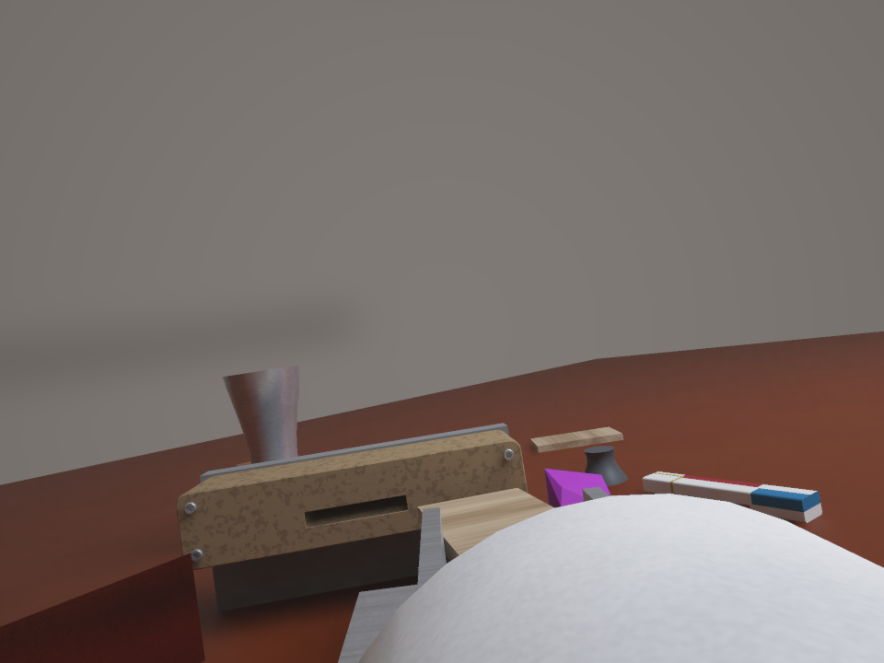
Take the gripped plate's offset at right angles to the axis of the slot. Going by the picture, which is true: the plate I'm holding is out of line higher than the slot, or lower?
higher
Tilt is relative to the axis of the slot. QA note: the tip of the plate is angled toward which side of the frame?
Left
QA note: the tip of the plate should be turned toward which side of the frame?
Right
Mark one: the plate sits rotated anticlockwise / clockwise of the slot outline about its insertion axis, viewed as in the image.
clockwise
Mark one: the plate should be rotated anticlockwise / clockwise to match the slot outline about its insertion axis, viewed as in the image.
anticlockwise
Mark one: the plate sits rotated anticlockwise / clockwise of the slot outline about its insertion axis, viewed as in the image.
clockwise
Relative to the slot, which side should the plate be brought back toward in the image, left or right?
Left
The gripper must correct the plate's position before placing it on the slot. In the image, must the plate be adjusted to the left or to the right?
To the left
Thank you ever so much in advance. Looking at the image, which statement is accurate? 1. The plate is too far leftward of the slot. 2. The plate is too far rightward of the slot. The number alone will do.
2
